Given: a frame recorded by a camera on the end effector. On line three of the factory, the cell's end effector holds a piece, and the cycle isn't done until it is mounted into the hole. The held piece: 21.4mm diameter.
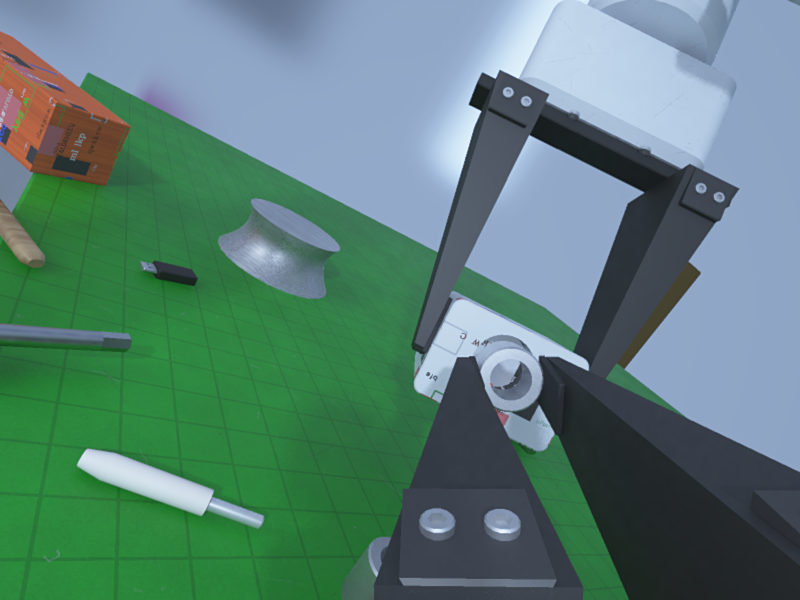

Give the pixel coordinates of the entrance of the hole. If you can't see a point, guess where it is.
(502, 366)
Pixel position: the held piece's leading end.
(502, 370)
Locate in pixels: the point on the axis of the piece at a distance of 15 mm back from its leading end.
(509, 378)
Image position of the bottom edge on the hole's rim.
(502, 397)
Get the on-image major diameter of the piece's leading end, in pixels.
60 px
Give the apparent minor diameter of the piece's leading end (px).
59 px
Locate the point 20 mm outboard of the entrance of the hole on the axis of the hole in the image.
(512, 377)
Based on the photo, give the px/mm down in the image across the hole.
2.5
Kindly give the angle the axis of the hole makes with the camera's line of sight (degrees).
15°
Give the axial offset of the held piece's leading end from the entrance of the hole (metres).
0.015 m
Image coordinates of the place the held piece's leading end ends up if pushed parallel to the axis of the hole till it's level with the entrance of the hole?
(496, 362)
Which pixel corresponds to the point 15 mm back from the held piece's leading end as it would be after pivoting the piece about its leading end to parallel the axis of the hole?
(510, 380)
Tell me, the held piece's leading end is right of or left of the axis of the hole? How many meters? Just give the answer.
Left, 0.002 m
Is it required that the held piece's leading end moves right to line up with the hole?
Yes
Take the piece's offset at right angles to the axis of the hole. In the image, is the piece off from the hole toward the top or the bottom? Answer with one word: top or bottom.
top
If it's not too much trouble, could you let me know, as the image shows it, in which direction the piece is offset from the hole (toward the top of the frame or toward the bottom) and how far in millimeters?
Toward the top of the frame, 1 mm
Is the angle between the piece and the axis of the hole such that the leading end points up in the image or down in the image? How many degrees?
Down, 3°
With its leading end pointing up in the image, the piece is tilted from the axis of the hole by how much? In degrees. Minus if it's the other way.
-3
